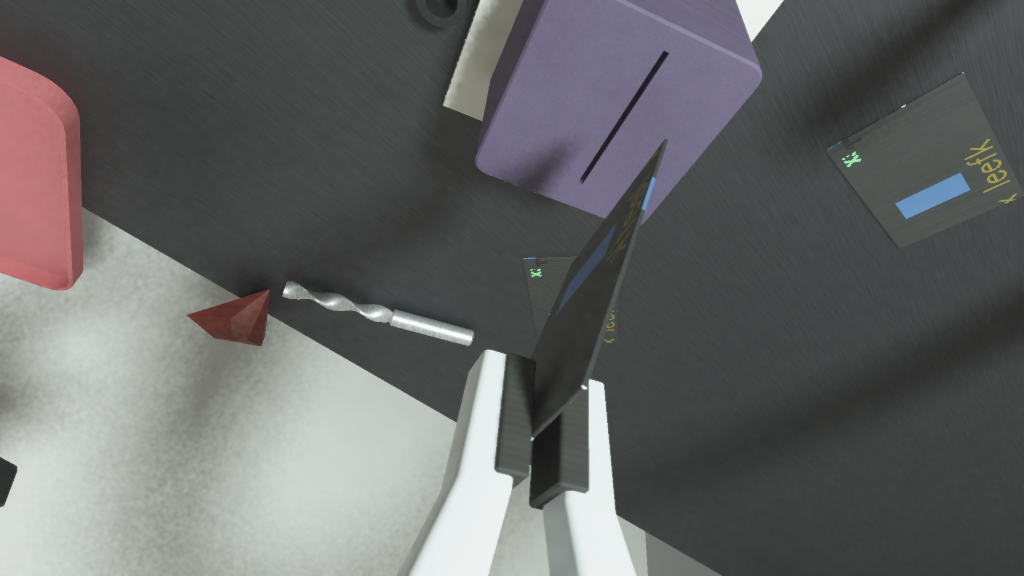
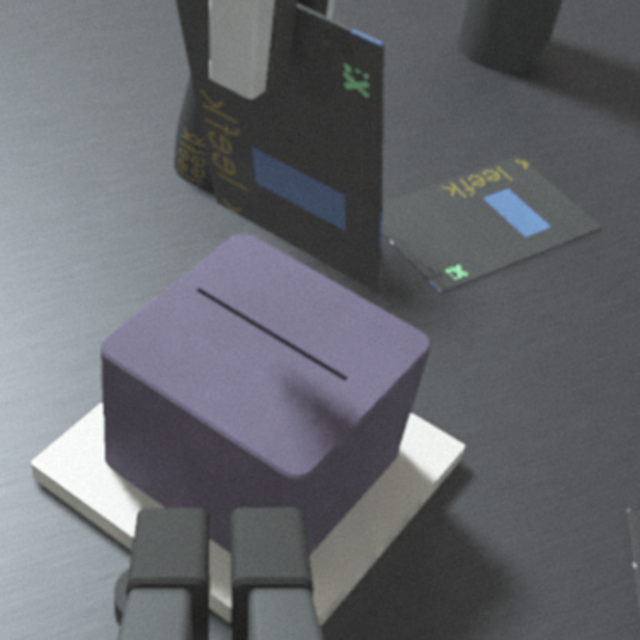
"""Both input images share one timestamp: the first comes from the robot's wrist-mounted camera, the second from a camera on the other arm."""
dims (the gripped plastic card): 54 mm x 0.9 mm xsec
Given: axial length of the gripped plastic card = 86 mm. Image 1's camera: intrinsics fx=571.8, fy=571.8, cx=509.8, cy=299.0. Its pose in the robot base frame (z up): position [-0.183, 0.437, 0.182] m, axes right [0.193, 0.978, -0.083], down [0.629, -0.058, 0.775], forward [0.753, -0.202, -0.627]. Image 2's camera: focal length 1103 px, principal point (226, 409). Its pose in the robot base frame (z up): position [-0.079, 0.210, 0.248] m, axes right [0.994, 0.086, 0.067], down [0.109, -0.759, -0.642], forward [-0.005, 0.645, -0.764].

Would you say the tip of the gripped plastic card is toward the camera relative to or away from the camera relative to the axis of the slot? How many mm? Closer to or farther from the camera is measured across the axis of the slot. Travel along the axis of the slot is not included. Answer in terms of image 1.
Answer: away, 4 mm
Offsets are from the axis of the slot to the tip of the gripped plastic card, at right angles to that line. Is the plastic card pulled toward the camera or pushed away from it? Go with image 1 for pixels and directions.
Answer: pushed
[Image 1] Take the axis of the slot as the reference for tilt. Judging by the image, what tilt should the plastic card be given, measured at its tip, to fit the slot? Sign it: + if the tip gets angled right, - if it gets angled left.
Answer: -14°
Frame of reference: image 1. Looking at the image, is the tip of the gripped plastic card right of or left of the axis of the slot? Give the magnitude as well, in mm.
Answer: left, 3 mm
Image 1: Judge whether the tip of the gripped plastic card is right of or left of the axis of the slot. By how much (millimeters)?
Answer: left, 3 mm
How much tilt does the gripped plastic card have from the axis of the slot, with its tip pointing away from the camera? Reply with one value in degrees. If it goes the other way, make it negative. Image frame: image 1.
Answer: 9
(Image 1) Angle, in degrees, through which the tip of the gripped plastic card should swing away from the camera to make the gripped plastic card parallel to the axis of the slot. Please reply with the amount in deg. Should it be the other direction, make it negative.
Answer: -9
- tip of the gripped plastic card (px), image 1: (614, 208)
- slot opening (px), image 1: (618, 124)
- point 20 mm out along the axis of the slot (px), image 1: (620, 162)
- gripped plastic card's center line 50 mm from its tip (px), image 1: (568, 323)
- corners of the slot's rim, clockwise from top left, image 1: (662, 51), (668, 54), (582, 183), (578, 181)
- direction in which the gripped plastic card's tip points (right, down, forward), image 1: [0.34, -0.65, 0.68]
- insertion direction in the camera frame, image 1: [0.08, -0.77, 0.63]
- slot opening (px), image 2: (269, 332)
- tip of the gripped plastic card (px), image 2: (296, 246)
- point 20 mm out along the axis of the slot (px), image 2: (276, 283)
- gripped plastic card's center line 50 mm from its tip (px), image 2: (282, 117)
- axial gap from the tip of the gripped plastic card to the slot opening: 37 mm
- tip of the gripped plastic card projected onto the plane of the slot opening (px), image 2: (282, 340)
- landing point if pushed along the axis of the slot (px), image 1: (611, 135)
